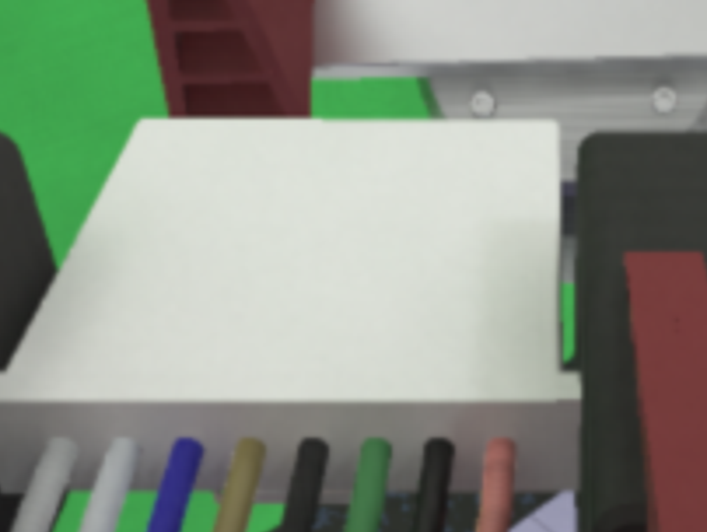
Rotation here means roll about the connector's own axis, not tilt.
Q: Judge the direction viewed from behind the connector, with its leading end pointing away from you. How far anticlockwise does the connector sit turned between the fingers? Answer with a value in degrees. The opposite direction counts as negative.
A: 0
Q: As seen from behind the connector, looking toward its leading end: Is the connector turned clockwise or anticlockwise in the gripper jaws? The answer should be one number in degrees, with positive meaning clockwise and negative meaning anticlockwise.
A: 0
